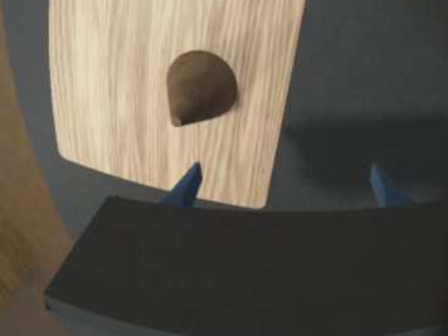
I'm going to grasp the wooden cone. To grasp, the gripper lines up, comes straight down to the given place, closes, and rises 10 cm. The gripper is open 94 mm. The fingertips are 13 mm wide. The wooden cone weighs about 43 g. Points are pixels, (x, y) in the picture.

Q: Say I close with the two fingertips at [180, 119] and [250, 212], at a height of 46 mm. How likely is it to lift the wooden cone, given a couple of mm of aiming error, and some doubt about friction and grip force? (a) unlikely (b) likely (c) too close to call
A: a
